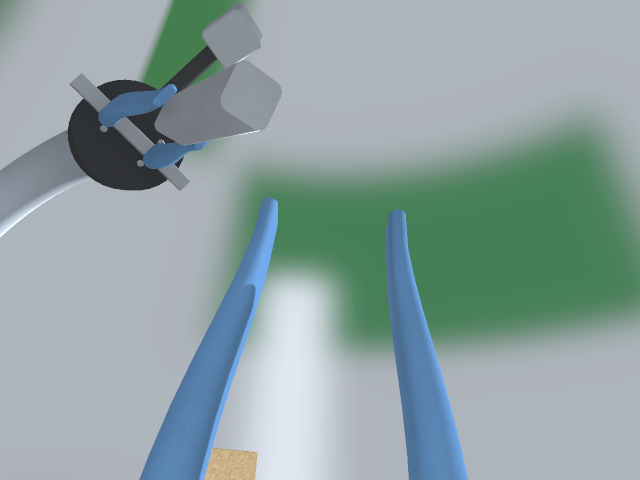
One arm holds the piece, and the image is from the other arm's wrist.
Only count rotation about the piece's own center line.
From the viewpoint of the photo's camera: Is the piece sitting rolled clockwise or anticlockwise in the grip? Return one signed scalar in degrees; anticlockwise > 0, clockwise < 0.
17

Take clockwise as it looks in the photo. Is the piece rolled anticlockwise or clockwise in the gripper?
anticlockwise

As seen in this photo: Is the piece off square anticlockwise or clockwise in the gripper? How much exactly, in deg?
17° anticlockwise

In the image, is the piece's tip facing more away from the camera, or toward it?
toward

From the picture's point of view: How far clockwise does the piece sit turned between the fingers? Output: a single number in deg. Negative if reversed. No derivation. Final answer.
-17
